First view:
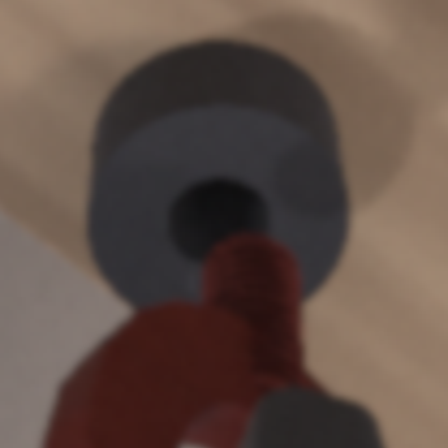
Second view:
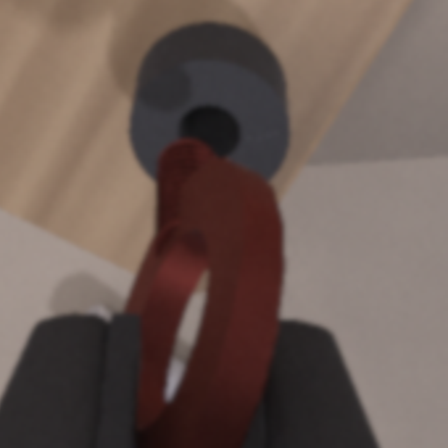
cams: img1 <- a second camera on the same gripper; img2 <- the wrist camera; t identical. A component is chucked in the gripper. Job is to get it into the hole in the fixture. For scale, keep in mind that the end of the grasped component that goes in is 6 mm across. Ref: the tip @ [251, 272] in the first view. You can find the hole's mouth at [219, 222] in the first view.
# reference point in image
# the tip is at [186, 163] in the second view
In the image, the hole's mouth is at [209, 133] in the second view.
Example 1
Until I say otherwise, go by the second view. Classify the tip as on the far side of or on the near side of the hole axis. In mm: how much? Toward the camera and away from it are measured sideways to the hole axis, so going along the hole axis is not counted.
Near side, 1.2 mm

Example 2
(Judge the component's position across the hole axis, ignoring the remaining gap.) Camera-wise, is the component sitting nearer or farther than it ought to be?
nearer

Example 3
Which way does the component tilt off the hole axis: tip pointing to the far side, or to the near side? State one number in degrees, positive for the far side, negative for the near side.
-1
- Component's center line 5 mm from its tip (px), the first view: [253, 337]
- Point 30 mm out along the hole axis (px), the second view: [195, 395]
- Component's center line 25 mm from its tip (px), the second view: [187, 403]
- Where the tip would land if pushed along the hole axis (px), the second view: [190, 121]
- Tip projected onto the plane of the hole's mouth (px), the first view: [246, 201]
